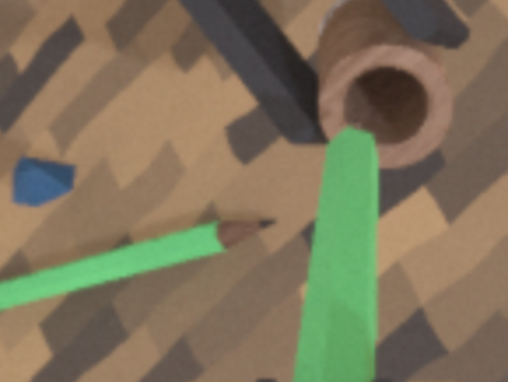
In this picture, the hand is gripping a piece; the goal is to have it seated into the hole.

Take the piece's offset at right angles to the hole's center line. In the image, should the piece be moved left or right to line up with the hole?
Right
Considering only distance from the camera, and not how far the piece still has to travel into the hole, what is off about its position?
It is too close to the camera
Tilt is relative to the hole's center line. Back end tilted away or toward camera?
toward
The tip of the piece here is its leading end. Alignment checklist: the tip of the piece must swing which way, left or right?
left
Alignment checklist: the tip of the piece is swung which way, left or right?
right
